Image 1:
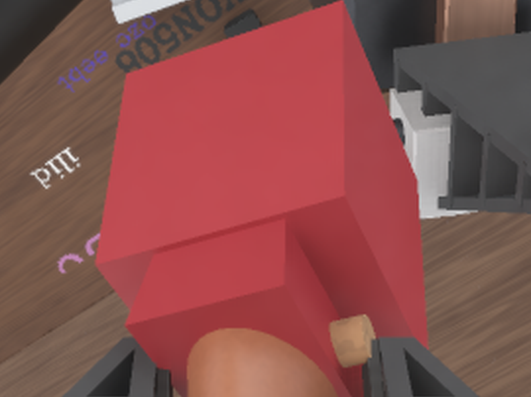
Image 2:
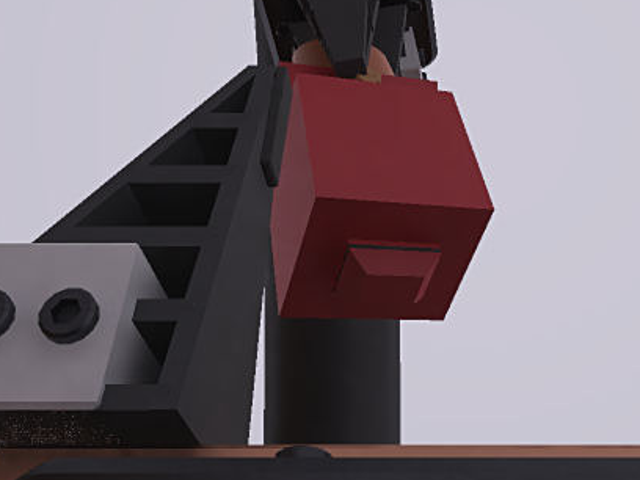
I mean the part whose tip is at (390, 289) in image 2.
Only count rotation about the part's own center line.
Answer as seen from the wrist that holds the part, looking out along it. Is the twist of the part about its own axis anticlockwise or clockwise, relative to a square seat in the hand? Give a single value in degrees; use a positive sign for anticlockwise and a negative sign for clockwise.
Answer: +23.7
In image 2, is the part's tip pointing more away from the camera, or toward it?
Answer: toward
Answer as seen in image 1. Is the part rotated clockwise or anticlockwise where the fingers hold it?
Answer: anticlockwise
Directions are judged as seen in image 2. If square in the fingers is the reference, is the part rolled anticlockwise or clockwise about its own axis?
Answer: clockwise
